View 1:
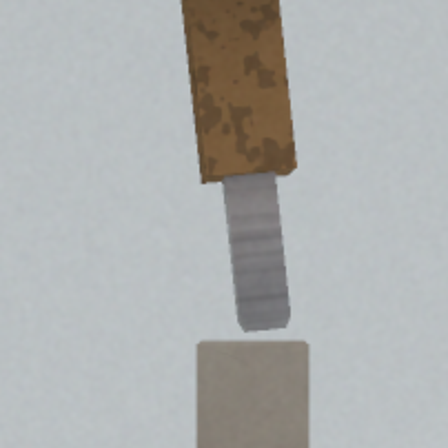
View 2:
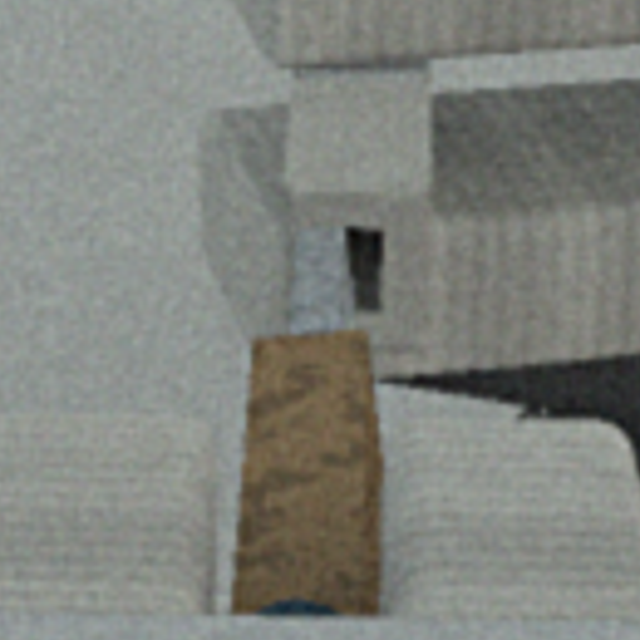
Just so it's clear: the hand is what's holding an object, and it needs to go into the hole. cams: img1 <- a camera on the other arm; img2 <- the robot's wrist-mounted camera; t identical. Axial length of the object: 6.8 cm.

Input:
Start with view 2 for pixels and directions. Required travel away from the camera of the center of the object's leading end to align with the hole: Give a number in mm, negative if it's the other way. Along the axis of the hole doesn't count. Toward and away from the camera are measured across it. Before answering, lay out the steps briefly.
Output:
View 2: tip at (326, 257), hole at (355, 270)
View 1: tip at (265, 330), hole at (252, 340)
Let g be the gap along the axis, d the offset away from view 2's camera, and s the offset to the right in view 2
s ≈ -1.3 mm
In view 2 it looks -0.5 mm out along the axis: 0.42 g + 0.91 d + 0.01 s = -0.5
In view 1 it looks 0.8 mm out along the axis: 1.0 g = 0.8
Solving: g = 0.8 mm, d = -0.9 mm
Final answer: 0.9
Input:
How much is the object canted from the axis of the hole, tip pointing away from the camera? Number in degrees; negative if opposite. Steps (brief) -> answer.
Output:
If it were straight, the object would be seen about 24° from end-on
It's seen about 31° from end-on
Its tail end leans 31 - 24 = 7° farther from the camera, so its tip points closer to the camera
Final answer: -7
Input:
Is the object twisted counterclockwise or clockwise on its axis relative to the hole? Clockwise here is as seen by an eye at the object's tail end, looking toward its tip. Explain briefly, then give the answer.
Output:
Across its tip, its midline runs from (308, 258) to (344, 255)
Matched to the hole, that would run from (308, 257) to (344, 257)
So it's rolled about 7° counterclockwise
Final answer: counterclockwise
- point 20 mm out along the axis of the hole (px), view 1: (252, 73)
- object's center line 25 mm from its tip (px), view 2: (310, 594)
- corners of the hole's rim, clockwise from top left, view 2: (329, 226), (383, 228), (381, 313), (327, 312)
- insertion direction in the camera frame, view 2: [0.03, -0.40, 0.92]
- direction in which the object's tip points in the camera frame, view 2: [0.03, -0.49, 0.87]
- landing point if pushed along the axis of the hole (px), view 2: (326, 250)
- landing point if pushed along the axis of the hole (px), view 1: (265, 340)
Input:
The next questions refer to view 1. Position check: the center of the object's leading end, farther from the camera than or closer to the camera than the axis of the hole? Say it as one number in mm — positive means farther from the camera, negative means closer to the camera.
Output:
1.3
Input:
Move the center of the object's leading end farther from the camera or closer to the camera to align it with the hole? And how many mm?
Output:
closer, 1.3 mm
